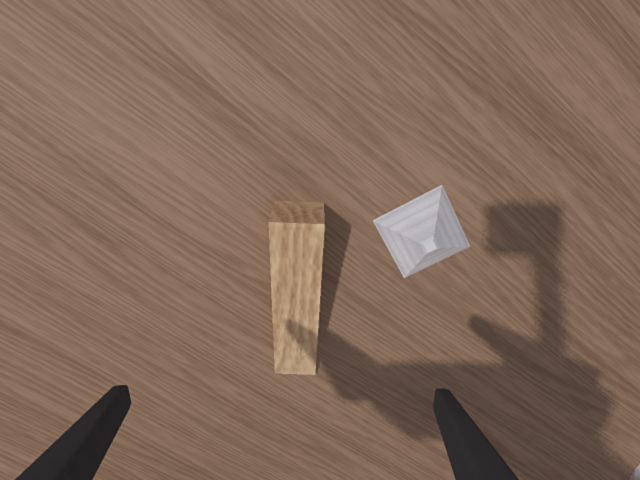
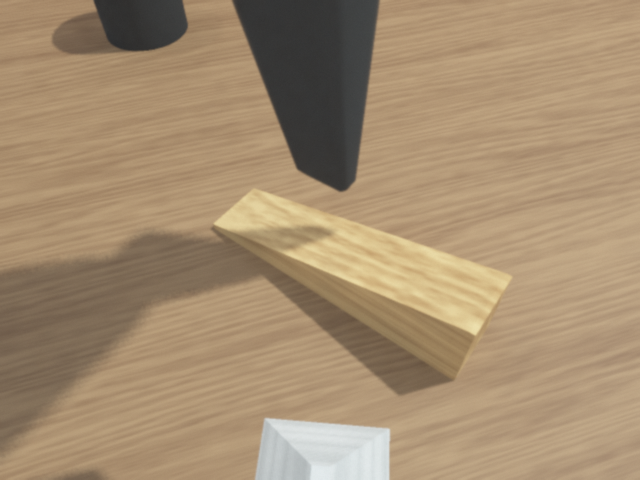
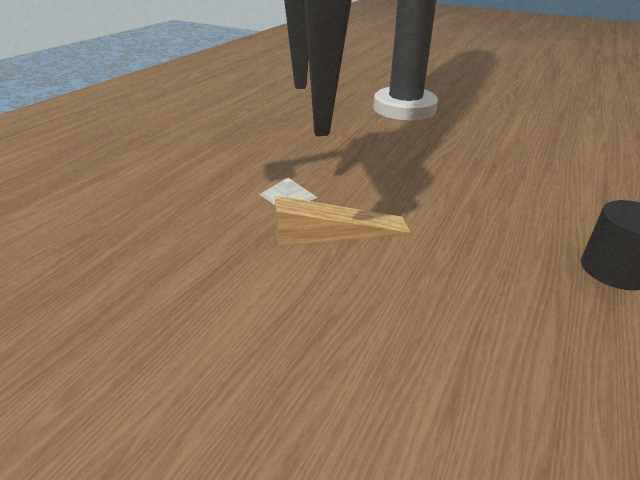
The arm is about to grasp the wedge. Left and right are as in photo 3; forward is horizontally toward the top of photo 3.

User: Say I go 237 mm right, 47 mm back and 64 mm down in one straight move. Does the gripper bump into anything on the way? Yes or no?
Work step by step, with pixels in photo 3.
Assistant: Path of the gripper's tip: (309, 109) to (630, 220)
Height above the table: 112 mm to 48 mm
Nothing is in the way.
Answer: No
